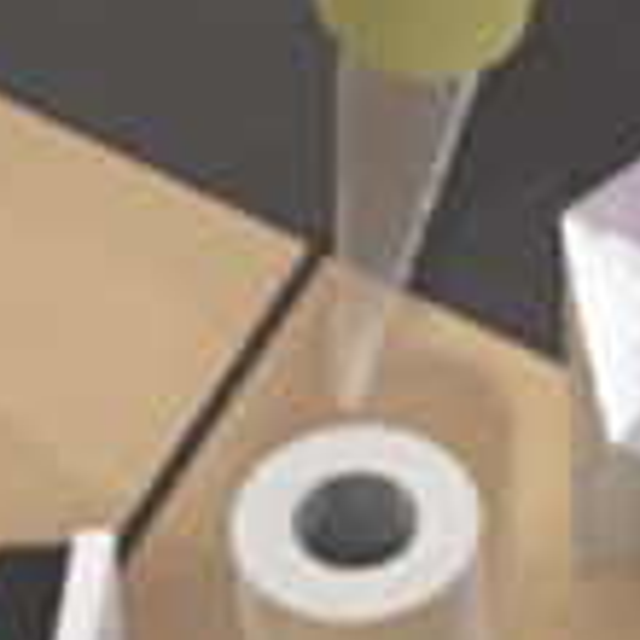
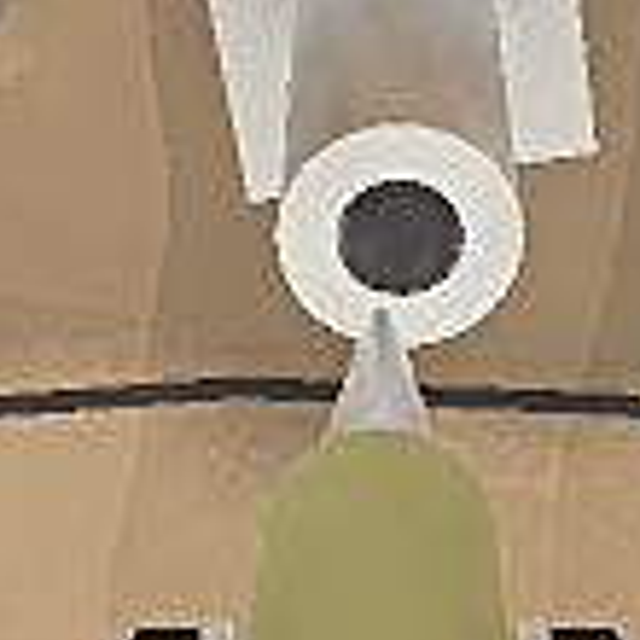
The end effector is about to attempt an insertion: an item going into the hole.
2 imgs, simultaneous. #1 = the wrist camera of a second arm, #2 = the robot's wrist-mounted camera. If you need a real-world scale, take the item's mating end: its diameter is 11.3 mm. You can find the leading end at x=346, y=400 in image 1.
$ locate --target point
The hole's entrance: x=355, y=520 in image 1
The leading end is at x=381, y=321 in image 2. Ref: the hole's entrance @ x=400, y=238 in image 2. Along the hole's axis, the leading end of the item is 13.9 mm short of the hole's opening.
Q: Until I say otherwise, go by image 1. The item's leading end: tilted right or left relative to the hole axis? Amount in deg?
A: left, 9°

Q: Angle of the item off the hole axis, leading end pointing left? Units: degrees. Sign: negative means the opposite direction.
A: 9

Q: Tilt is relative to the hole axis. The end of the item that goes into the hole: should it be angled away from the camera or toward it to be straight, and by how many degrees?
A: Toward the camera, 6°

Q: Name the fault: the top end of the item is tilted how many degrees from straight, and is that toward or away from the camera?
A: 6 degrees toward the camera

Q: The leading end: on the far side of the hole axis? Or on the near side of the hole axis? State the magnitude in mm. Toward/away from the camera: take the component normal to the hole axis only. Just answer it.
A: far side, 2.0 mm

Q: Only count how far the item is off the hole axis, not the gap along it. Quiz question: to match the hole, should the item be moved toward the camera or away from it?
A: Toward it
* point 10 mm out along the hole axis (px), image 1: x=349, y=447
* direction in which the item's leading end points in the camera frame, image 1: [-0.14, 0.63, 0.77]
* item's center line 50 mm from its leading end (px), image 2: x=378, y=543
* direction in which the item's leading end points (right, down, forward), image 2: [0.01, -0.32, 0.95]
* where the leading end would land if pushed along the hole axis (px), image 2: x=380, y=248
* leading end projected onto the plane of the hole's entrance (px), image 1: x=356, y=503
